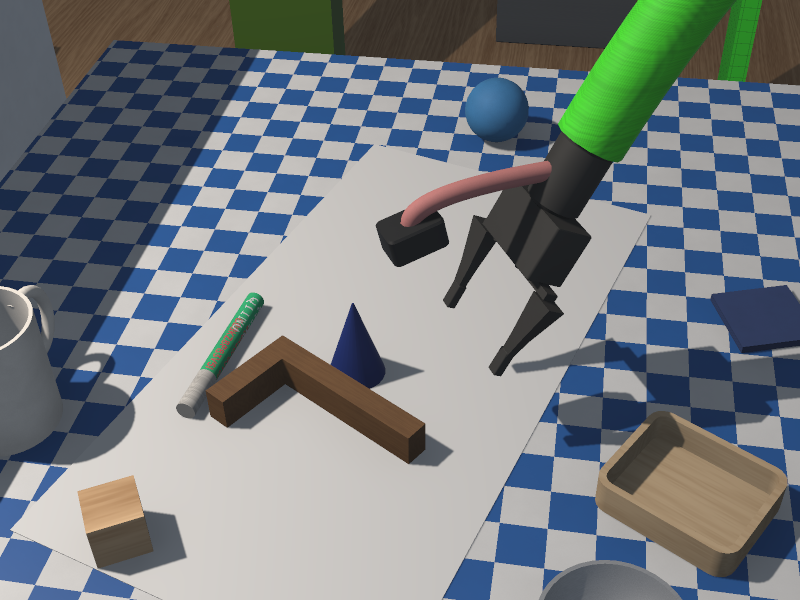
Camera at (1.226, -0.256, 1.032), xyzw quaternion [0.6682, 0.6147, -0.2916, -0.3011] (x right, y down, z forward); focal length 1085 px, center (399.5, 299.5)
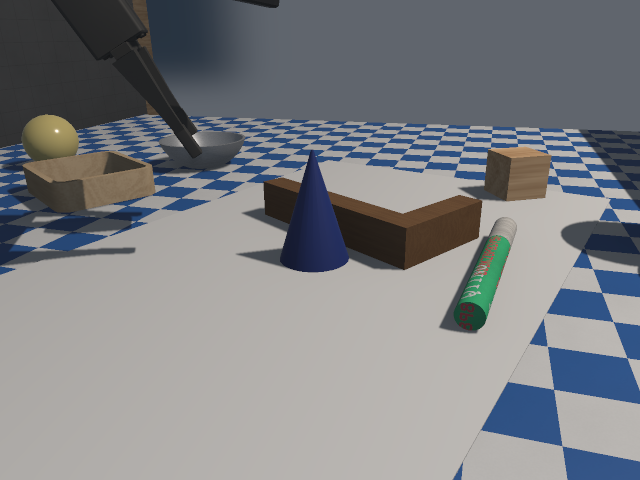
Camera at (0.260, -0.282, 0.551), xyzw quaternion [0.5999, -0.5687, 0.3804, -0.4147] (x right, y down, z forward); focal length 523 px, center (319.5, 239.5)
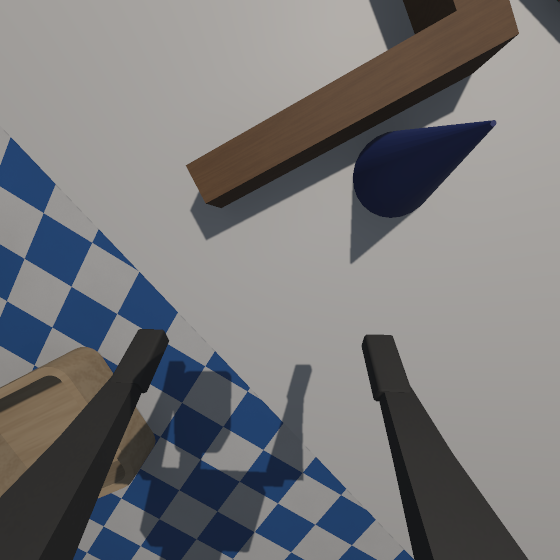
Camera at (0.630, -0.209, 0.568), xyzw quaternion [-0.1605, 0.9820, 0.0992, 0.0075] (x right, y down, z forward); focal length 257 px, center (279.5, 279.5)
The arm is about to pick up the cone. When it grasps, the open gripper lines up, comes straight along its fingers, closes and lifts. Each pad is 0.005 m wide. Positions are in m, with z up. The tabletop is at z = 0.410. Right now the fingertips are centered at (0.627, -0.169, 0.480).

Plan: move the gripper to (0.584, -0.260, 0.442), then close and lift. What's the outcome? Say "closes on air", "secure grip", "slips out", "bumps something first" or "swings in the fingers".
secure grip
